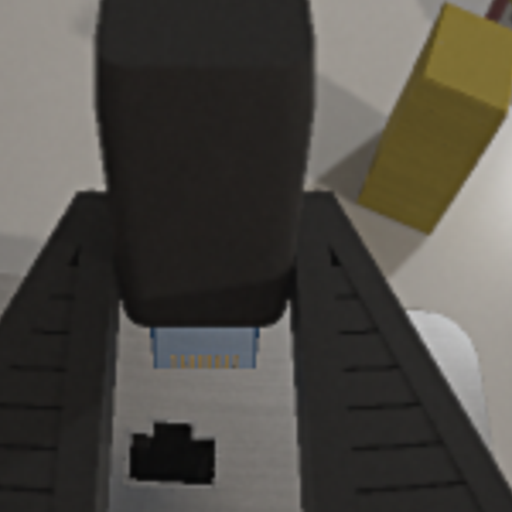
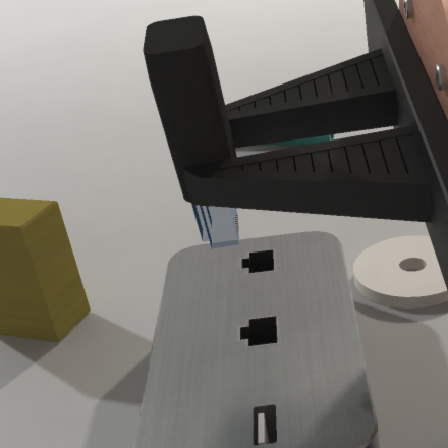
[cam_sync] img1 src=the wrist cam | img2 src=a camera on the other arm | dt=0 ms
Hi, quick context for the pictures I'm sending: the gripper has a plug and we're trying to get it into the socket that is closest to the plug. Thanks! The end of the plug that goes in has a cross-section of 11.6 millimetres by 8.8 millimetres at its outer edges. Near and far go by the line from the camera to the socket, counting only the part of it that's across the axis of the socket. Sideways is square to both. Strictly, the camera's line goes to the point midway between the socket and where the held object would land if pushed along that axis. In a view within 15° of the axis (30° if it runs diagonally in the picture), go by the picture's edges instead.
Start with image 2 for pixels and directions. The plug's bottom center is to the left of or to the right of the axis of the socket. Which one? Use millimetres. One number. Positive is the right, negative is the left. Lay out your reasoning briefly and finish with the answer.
Bottom at [225, 232], socket at [262, 330]
Gap along the axis ≈ 30.0 mm
Pushed straight in, it lands at [244, 333]
Its miss has a component of 18.9 px to the left
Scale that way ≈ 3.86 px/mm
Offset = 18.9 / 3.86 = 4.9 mm
So: -4.9
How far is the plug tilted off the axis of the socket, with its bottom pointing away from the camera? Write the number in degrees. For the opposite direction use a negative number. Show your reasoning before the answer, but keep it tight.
If it were straight, the plug would be seen about 63° from end-on
It's seen about 54° from end-on
Its top leans 63 - 54 = 9° nearer to the camera, so its bottom points further from the camera
So: 9
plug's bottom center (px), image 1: [204, 345]
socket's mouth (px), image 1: [172, 459]
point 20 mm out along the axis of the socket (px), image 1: [193, 413]
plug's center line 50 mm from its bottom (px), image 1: [204, 14]
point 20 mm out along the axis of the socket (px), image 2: [251, 265]
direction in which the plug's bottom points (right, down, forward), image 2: [0.11, 0.74, 0.66]
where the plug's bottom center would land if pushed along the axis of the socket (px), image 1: [171, 429]
